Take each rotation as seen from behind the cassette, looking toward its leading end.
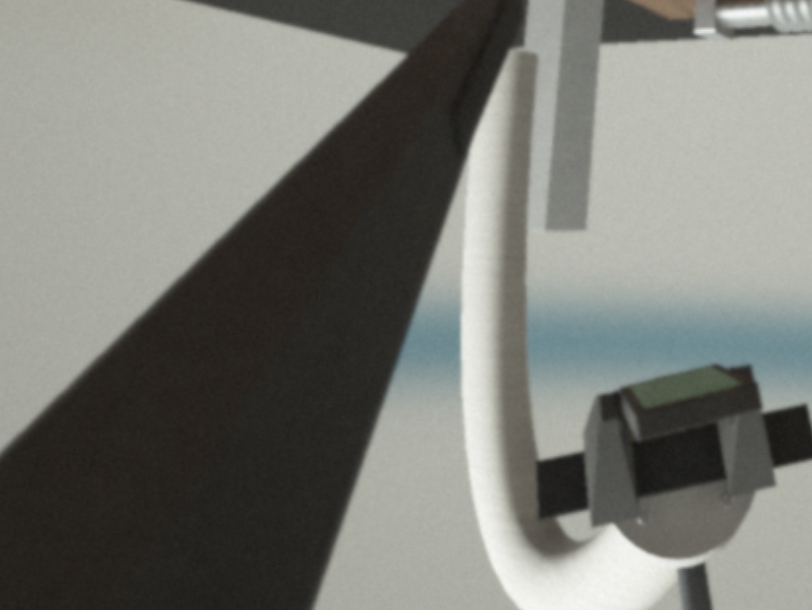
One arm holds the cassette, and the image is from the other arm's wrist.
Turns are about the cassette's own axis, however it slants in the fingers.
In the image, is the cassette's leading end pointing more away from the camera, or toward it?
Toward
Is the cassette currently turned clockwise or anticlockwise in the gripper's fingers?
Clockwise
